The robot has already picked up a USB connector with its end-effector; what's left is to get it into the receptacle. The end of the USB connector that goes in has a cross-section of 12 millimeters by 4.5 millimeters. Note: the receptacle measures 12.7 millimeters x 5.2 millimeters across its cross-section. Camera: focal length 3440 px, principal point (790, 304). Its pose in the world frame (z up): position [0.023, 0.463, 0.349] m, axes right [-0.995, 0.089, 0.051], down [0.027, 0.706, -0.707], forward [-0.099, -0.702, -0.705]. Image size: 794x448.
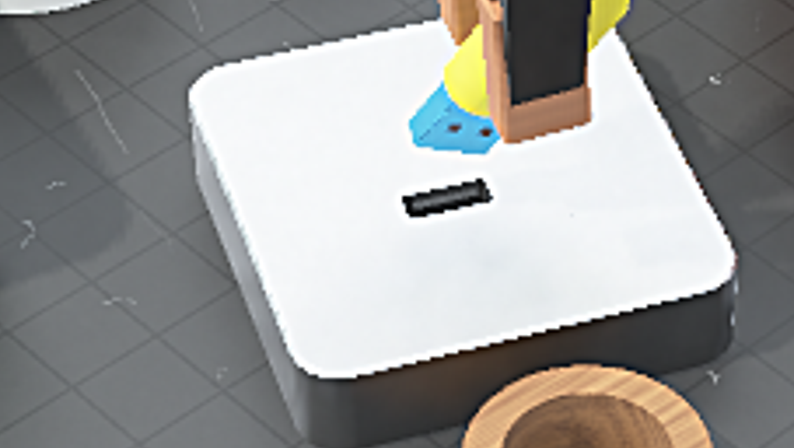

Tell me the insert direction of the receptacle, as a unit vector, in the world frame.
[0.00, 0.00, -1.00]
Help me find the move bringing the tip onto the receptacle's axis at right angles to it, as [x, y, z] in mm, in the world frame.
[0.1, -0.3, 0.0]
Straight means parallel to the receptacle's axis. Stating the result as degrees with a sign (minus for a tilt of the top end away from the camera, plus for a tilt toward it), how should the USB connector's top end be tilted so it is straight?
-8.5°
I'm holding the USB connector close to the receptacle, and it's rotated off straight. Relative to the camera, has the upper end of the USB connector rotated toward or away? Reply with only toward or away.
toward
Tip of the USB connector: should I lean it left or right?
Right.
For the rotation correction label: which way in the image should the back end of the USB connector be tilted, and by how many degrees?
Left, 30.3°
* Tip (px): (446, 139)
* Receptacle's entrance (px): (447, 198)
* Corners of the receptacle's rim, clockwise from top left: (399, 196), (483, 177), (494, 201), (410, 220)
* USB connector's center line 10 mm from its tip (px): (481, 99)
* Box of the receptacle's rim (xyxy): [399, 177, 494, 220]
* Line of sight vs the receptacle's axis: 46.8°
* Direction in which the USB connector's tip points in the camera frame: [-0.56, 0.53, 0.64]
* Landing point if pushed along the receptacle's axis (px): (447, 200)
